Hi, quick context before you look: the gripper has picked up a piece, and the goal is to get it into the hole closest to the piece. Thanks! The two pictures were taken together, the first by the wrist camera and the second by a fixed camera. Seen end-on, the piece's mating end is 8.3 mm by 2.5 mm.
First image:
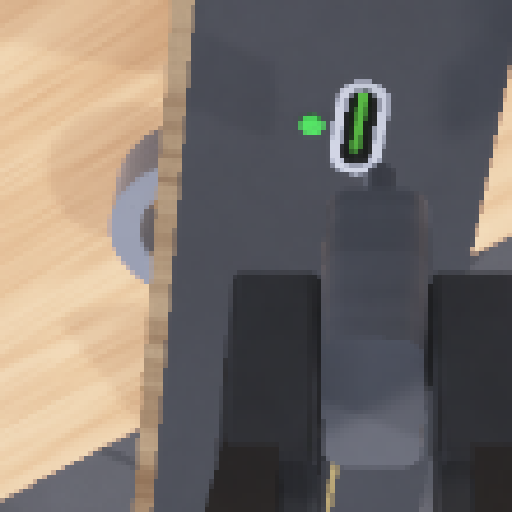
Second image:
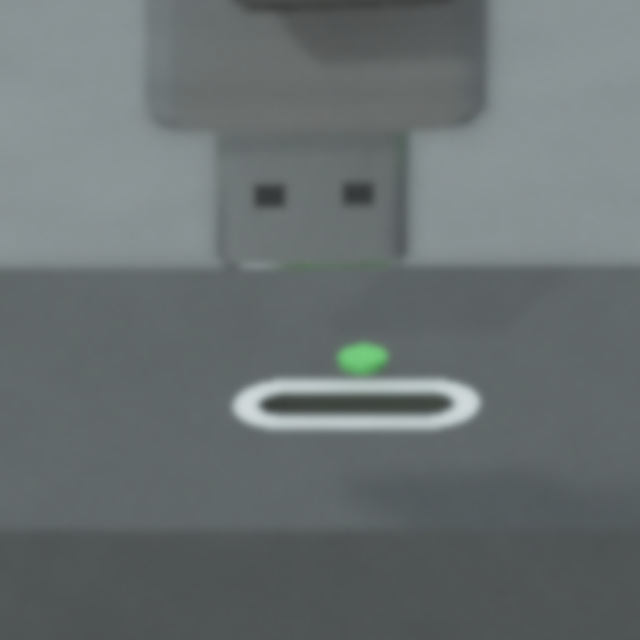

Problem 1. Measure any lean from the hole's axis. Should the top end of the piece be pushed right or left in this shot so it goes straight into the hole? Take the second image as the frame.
Left.
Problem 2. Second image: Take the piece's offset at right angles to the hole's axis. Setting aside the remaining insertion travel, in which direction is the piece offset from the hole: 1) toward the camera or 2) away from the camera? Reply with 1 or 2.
1
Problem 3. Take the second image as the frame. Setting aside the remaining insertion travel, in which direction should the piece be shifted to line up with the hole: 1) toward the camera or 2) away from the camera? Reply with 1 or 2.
2
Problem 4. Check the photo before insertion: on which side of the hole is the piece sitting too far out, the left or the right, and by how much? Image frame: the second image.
The left, 2 mm
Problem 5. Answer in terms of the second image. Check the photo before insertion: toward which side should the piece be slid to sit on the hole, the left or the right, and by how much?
The right, 2 mm
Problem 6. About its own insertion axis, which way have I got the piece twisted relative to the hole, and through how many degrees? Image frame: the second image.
Counterclockwise, through 7 degrees.
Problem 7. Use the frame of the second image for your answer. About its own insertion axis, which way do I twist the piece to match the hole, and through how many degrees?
Clockwise, through 7 degrees.
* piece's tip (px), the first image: [380, 200]
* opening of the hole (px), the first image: [359, 127]
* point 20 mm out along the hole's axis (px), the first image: [357, 286]
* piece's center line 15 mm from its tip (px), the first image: [375, 320]
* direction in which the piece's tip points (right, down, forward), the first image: [0.03, -0.53, 0.85]
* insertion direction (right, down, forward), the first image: [0.00, -0.57, 0.82]
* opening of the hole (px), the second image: [356, 404]
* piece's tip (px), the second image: [311, 258]
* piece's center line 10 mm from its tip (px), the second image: [312, 33]
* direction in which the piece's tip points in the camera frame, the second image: [0.00, 0.96, 0.28]
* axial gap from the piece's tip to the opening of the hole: 8 mm
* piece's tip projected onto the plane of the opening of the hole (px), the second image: [318, 425]
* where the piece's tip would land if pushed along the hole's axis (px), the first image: [380, 143]
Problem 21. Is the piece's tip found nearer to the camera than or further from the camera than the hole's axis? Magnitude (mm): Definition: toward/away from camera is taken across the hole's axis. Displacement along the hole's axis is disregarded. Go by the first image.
further, 2 mm
